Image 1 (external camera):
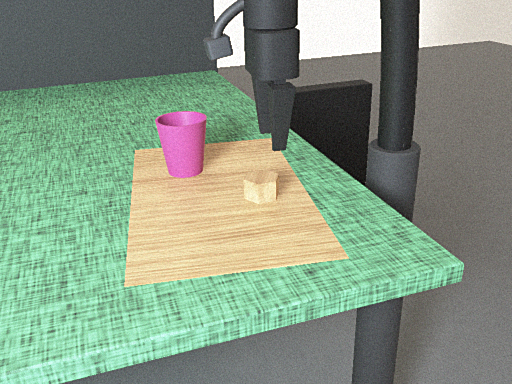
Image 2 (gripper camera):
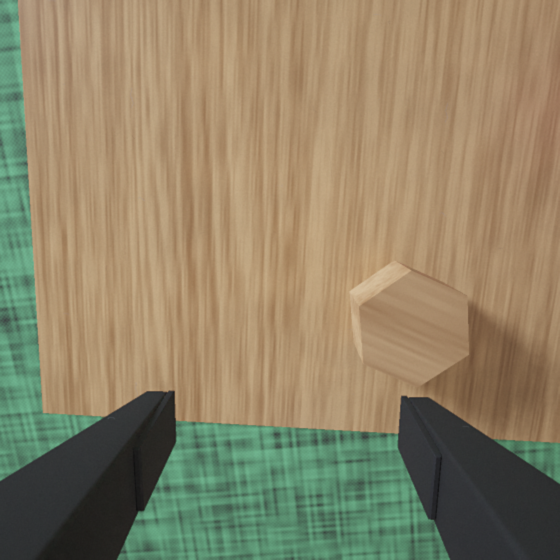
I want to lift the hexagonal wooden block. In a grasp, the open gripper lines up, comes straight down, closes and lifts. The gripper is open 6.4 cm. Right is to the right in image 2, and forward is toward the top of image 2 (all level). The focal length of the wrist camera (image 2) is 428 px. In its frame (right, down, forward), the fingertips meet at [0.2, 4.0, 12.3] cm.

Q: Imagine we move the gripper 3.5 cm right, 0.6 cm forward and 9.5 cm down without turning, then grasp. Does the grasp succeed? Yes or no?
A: No

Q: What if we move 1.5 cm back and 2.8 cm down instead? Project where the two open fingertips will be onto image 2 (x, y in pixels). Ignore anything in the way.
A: [197, 414] and [376, 419]

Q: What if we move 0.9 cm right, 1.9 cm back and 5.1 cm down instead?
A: [232, 396] and [387, 400]

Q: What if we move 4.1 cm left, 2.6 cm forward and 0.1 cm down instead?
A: [28, 326] and [255, 331]

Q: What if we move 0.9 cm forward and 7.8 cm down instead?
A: [219, 314] and [357, 316]
